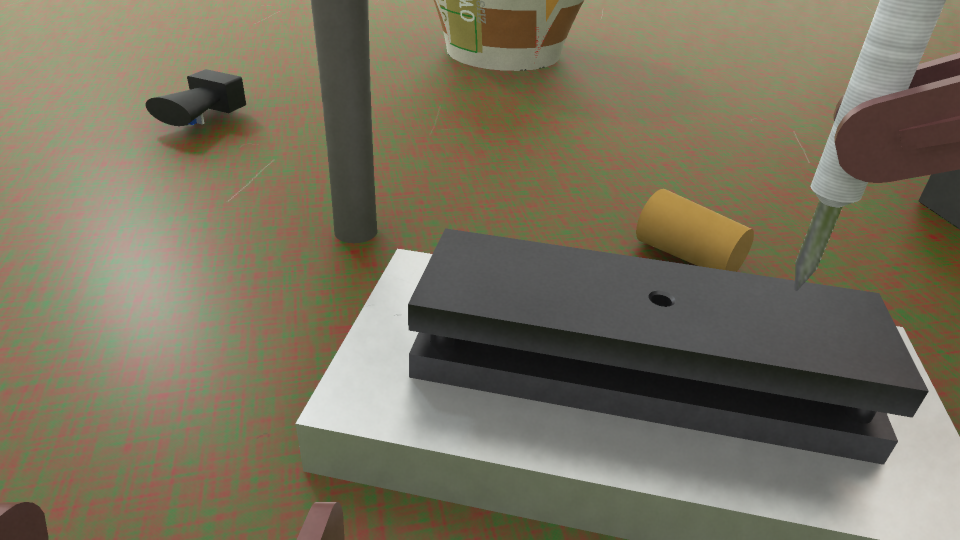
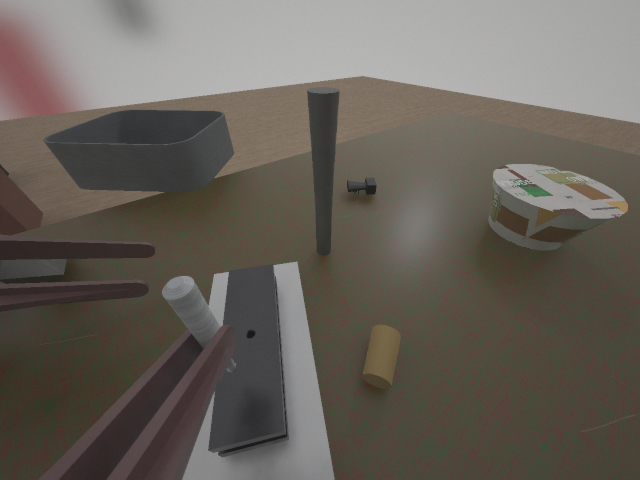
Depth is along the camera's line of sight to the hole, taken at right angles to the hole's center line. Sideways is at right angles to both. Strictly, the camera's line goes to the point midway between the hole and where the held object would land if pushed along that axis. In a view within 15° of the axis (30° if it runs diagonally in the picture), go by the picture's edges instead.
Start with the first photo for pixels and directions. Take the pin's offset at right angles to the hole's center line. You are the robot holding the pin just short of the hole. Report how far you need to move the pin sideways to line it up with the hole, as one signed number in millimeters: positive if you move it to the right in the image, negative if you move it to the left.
-22.0 mm
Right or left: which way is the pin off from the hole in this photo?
It's off to the right.
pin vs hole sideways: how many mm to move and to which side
22.0 mm, left
